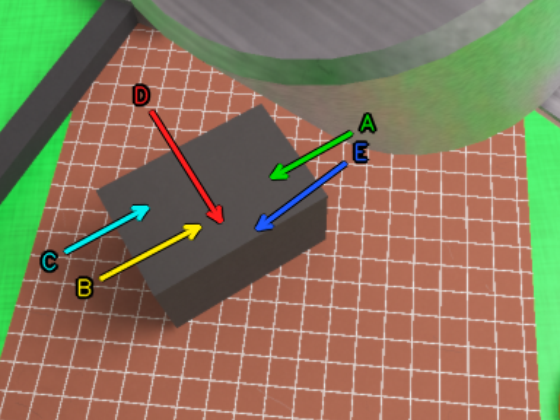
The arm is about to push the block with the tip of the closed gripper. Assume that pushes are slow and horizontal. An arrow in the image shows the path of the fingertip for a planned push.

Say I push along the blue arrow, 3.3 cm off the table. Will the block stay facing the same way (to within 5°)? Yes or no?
No

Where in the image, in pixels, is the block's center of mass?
[218, 216]

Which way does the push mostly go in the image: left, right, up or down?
left
